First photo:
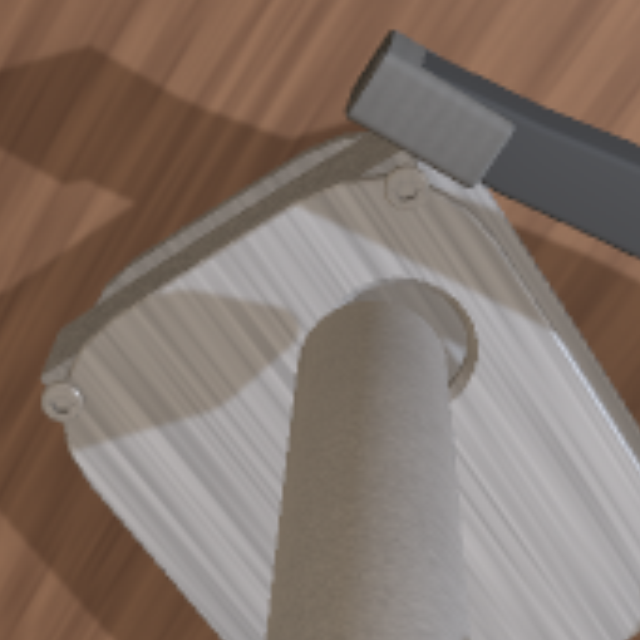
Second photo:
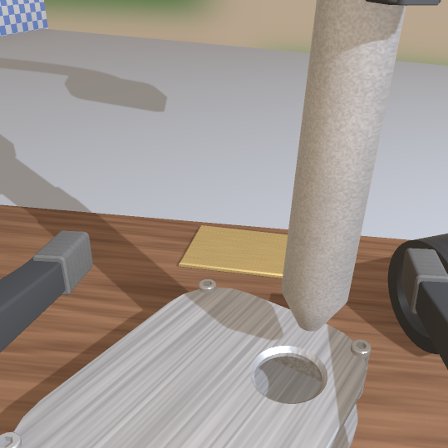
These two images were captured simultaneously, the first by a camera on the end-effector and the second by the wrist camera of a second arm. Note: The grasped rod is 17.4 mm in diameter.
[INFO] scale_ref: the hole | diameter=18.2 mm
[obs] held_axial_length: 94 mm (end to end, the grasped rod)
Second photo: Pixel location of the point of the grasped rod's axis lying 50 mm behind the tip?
[338, 144]

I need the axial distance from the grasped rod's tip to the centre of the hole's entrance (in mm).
11.8 mm

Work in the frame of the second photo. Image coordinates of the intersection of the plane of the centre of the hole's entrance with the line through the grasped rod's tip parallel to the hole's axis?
[306, 356]

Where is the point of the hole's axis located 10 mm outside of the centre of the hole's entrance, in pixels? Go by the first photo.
[398, 383]

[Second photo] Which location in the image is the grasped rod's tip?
[309, 323]

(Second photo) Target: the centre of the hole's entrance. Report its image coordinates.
[288, 372]

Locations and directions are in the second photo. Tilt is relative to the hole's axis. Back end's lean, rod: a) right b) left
a

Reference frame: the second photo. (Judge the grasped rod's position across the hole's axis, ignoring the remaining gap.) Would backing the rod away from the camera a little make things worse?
Yes

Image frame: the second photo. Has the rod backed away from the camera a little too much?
Yes

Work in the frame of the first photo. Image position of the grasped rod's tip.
[372, 337]

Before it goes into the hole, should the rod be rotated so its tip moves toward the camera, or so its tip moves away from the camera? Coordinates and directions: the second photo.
It should be rotated so its tip moves away from the camera.

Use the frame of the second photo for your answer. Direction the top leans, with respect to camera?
Away from the camera.

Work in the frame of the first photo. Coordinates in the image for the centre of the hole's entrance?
[398, 350]

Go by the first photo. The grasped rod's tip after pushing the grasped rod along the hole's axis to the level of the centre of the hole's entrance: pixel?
[373, 299]

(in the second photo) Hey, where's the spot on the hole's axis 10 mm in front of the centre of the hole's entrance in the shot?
[291, 344]

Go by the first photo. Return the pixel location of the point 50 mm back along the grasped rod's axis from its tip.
[369, 528]

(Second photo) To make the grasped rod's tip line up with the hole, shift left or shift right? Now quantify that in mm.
left, 4.3 mm

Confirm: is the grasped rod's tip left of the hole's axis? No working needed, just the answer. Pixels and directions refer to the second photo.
no

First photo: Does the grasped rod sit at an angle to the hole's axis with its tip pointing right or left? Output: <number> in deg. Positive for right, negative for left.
0

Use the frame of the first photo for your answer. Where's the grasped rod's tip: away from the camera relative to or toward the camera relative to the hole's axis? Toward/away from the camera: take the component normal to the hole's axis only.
toward

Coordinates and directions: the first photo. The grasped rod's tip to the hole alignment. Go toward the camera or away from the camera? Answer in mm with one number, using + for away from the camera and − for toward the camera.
+7.3
